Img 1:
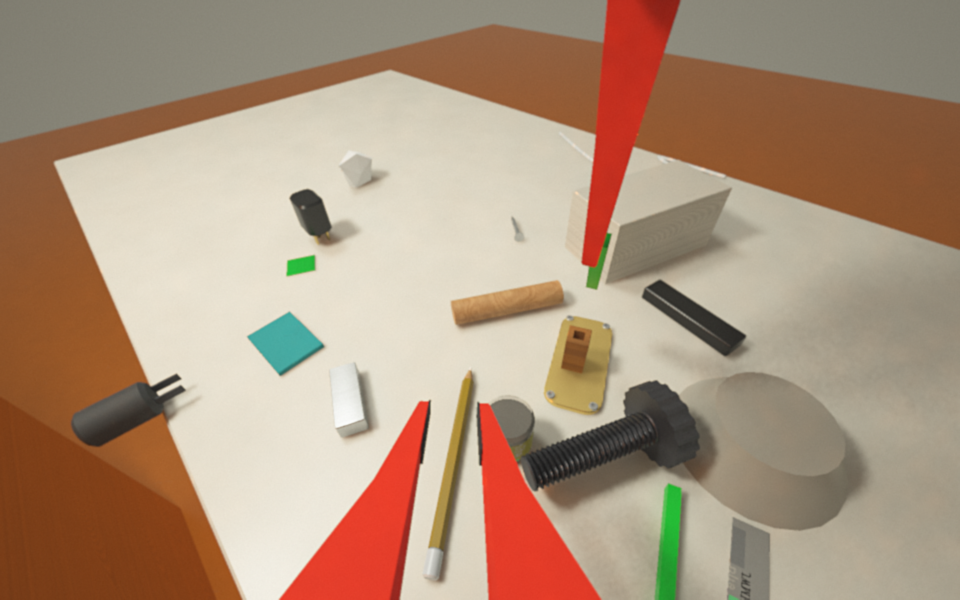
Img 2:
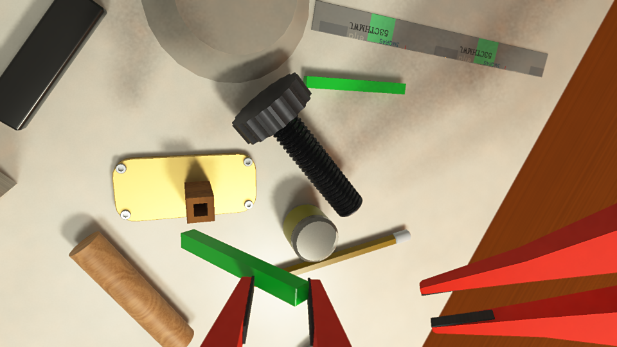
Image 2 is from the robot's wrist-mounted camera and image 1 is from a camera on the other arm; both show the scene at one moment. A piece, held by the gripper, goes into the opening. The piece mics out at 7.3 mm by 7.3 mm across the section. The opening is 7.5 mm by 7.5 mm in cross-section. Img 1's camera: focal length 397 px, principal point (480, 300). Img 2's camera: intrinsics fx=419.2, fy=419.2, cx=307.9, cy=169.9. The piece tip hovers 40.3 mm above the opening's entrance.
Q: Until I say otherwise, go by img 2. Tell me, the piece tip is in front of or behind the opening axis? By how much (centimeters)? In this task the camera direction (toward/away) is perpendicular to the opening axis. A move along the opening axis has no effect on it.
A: 0.18 cm in front

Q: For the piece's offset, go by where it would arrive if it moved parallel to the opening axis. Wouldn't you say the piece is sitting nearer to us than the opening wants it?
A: Yes

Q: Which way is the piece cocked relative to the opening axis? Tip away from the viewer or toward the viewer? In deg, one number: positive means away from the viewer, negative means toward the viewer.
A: -3

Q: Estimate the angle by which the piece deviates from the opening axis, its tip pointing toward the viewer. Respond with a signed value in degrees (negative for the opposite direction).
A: +3

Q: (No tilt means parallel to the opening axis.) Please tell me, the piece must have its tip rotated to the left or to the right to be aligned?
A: To the right.

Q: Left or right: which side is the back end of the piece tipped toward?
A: Right

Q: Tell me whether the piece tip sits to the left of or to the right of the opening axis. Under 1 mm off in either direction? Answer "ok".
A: Left
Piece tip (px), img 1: (592, 283)
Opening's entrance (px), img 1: (579, 335)
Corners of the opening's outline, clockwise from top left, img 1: (574, 329), (585, 332), (584, 340), (572, 337)
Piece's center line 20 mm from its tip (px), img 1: (594, 273)
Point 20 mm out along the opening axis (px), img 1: (583, 314)
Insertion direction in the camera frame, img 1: [0.03, 0.71, 0.70]
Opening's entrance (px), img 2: (200, 209)
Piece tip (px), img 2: (187, 238)
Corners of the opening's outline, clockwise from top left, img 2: (193, 204), (207, 202), (207, 215), (194, 216)
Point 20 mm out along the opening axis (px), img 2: (203, 222)
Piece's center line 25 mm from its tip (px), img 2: (221, 254)
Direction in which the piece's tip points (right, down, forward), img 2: [-0.76, -0.19, 0.62]
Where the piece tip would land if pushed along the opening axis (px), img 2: (184, 209)
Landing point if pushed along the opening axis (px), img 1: (583, 326)

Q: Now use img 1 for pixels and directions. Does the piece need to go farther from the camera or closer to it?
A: Closer to the camera, by 8.4 mm.

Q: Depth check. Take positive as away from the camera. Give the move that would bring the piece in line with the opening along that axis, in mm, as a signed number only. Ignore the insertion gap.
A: -8.4
